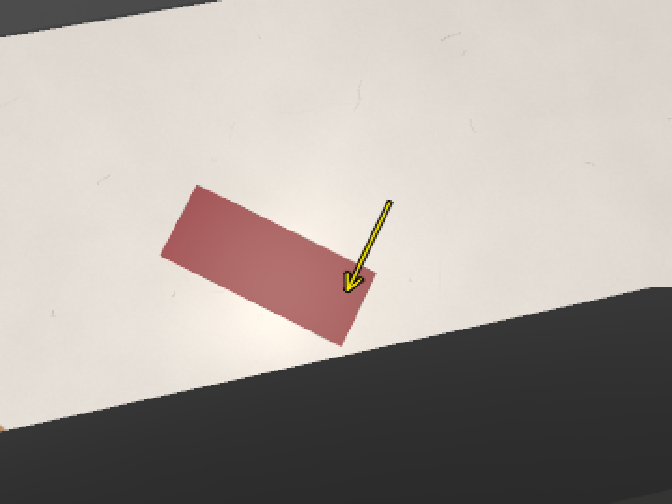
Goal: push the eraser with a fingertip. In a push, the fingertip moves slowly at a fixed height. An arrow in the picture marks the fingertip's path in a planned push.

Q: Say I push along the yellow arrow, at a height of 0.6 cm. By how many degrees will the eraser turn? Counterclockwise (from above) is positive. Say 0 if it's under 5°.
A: -26
